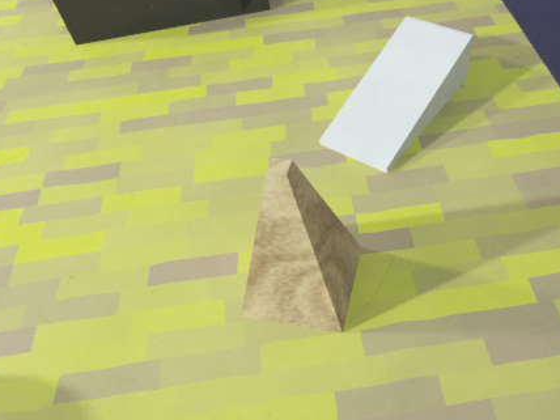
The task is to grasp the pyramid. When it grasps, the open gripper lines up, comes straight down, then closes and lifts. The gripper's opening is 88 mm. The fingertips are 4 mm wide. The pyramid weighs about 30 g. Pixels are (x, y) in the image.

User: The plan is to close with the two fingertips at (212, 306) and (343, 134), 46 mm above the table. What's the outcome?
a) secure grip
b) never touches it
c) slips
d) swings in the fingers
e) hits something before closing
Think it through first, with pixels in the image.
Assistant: Way in: clear.
The fingers overlap it by 22 mm from their tips.
Width at the pads: 19 mm
Once gripped, the pads press on it about 20° from head-on.
Weight: about 30 g
Center of mass: (297, 253), 1 mm horizontally from the middle of where it's gripped
The pads can hold that.
Answer: a
